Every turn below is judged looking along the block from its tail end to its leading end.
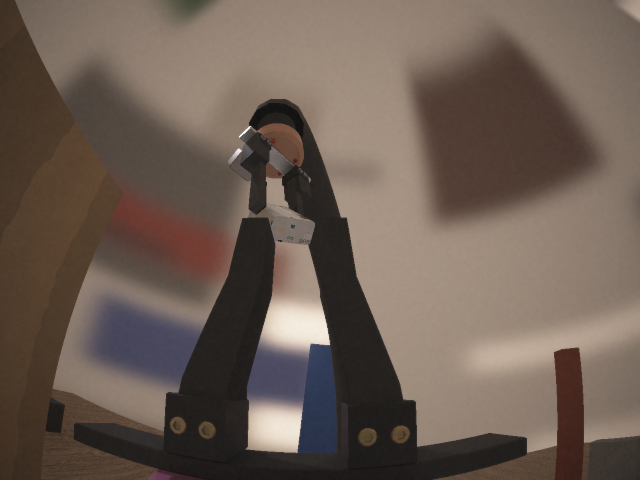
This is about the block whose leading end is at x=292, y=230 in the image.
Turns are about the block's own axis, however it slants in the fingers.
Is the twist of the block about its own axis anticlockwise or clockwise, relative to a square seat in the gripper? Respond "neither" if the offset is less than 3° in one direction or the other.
Clockwise
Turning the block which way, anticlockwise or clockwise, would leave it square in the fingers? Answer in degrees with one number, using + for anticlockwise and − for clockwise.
24
